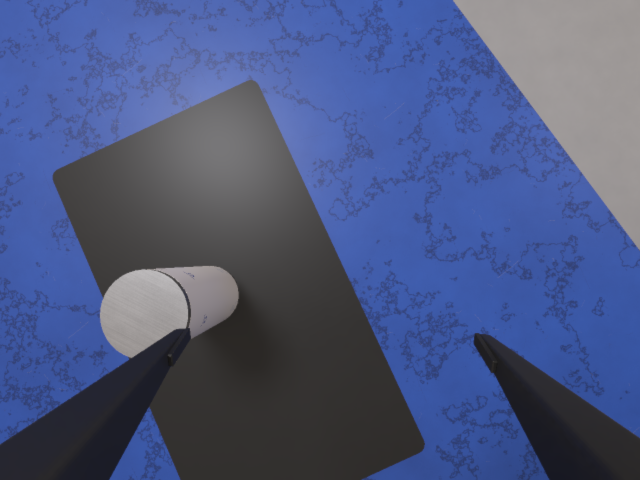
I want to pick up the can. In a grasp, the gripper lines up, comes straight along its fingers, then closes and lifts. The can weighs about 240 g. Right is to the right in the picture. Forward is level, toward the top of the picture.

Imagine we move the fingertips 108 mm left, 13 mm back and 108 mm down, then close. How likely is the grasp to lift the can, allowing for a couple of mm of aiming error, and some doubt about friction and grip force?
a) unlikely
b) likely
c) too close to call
b

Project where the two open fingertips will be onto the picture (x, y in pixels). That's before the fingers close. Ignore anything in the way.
(84, 322) and (246, 325)
